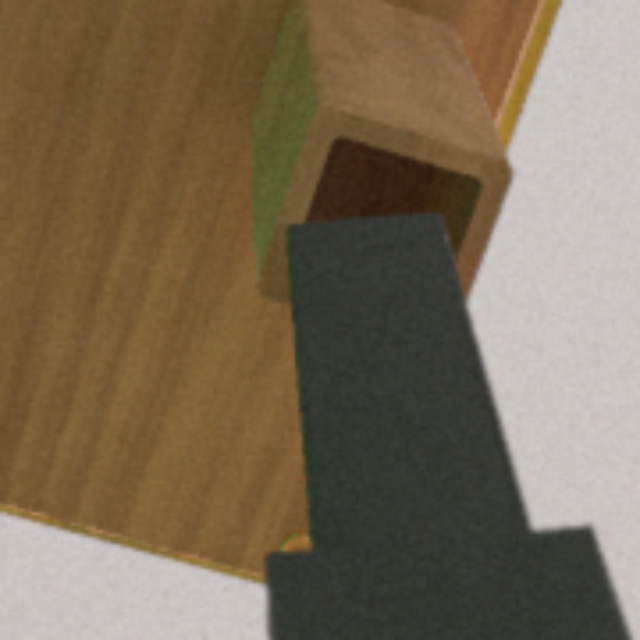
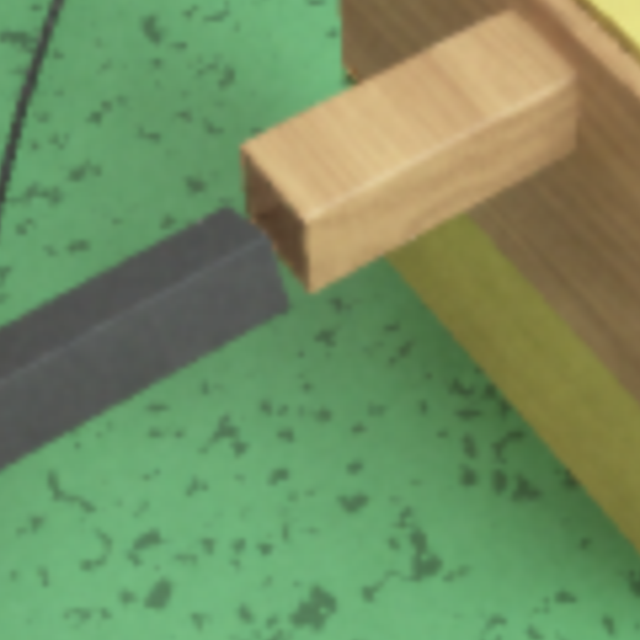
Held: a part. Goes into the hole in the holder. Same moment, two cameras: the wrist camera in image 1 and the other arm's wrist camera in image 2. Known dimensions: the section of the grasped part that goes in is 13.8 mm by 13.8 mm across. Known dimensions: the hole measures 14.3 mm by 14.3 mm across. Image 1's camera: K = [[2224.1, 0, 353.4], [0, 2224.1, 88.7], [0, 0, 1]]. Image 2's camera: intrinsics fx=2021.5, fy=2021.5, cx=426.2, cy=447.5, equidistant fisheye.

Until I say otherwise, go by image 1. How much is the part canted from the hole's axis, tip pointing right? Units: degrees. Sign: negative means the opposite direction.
0

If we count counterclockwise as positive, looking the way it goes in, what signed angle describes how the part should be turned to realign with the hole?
-22°

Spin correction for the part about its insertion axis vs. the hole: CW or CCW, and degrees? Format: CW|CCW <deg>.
CW 22

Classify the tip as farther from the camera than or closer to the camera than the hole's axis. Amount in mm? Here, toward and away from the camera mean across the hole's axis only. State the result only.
farther, 3.4 mm

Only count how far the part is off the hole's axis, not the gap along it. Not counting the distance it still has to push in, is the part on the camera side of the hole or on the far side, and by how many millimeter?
On the far side, 3.4 mm.

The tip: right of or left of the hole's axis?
left

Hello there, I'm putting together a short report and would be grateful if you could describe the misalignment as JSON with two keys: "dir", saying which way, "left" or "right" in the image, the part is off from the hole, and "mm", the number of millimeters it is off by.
{"dir": "left", "mm": 2.5}
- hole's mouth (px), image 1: (384, 229)
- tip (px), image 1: (368, 292)
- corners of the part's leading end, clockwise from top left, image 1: (284, 224), (442, 211), (450, 358), (296, 371)
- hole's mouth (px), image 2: (275, 220)
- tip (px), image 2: (259, 256)
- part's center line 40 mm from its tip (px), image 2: (28, 382)
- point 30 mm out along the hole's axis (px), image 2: (105, 311)
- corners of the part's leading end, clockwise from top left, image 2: (226, 203), (268, 235), (292, 310), (250, 276)
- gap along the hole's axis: 5.6 mm
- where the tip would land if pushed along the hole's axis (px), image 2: (290, 239)
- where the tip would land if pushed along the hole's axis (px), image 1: (364, 270)

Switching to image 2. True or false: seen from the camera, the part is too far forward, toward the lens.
True

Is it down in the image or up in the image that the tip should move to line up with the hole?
up

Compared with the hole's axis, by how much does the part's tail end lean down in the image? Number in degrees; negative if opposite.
0
